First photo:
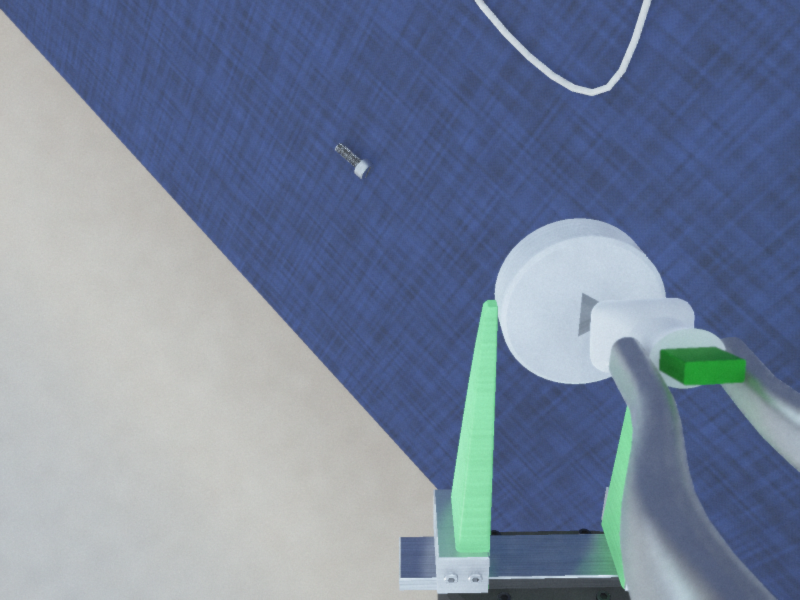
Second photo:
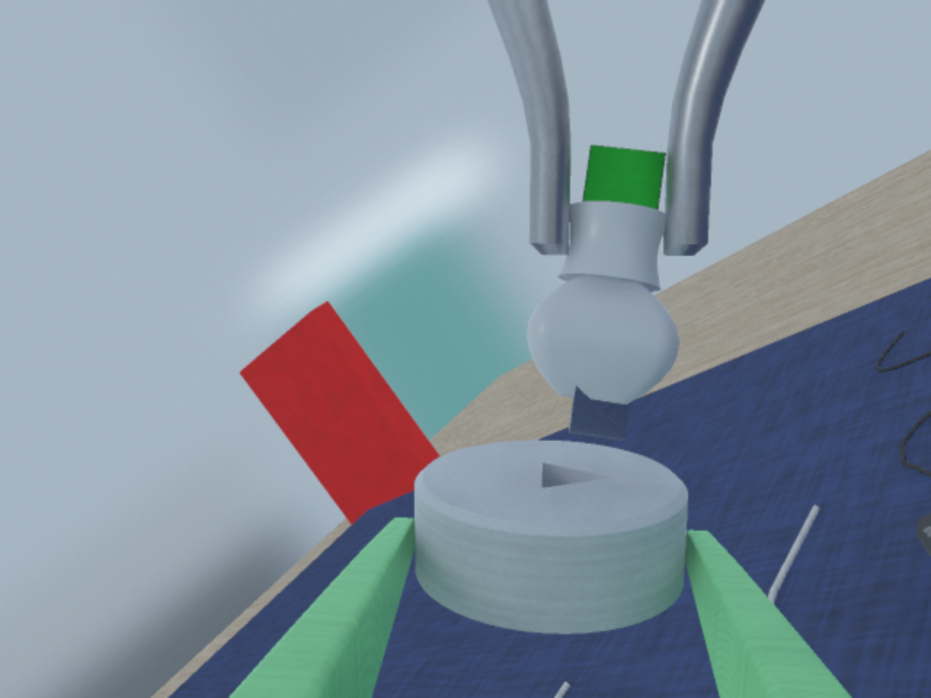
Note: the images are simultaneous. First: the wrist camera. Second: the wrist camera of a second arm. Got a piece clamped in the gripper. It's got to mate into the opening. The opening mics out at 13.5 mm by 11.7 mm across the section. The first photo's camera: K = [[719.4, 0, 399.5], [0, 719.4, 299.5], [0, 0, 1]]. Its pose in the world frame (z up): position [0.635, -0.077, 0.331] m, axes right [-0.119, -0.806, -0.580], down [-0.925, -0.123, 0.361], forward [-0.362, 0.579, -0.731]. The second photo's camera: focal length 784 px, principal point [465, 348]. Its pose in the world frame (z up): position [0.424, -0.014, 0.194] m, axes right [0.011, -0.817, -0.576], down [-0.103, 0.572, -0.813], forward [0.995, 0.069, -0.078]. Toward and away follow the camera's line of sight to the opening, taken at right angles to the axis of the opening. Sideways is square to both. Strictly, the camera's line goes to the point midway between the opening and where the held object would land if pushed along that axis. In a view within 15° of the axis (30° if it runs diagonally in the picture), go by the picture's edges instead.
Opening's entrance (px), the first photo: [594, 314]
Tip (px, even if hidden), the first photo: [614, 321]
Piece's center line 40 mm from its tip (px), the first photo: [691, 360]
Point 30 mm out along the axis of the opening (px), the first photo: [625, 370]
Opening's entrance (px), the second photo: [565, 475]
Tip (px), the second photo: [587, 435]
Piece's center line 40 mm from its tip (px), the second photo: [619, 203]
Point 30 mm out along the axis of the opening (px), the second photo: [569, 297]
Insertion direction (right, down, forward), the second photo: [0.00, 0.99, 0.16]
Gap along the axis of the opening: 6.8 mm
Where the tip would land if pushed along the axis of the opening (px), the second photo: [586, 474]
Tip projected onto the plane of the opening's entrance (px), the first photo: [607, 310]
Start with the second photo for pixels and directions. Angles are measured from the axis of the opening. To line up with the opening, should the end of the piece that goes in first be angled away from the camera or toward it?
away
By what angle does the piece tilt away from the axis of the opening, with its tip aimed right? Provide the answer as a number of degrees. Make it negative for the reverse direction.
-7
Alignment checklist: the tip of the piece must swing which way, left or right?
right
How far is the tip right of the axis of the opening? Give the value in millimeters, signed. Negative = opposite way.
3.5
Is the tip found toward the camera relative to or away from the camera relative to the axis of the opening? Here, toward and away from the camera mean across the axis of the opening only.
Away
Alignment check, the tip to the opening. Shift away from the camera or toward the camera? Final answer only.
Toward
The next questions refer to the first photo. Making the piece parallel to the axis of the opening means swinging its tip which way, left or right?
Right
